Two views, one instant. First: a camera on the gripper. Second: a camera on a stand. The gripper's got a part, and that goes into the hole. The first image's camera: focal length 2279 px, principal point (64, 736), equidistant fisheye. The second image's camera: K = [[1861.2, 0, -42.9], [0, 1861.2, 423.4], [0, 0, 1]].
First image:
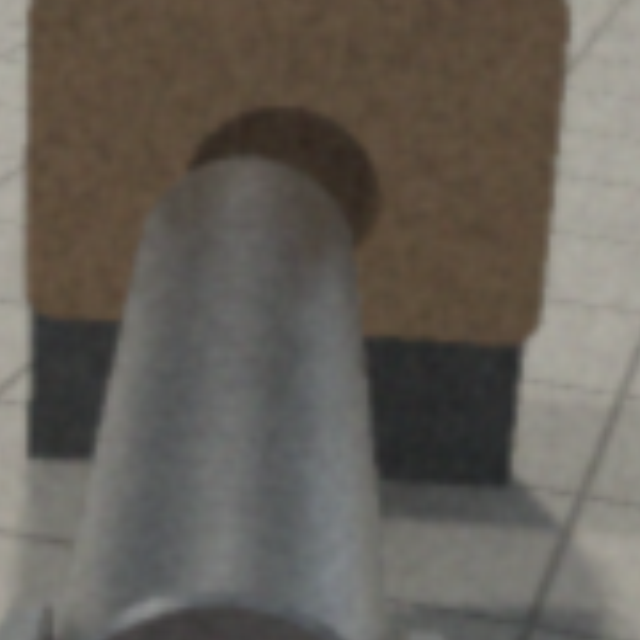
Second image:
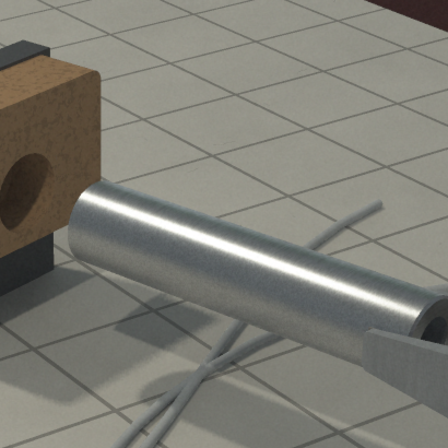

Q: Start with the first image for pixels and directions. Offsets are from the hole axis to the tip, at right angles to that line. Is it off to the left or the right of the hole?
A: left
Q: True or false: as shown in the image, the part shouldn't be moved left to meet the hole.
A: True
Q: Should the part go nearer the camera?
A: No
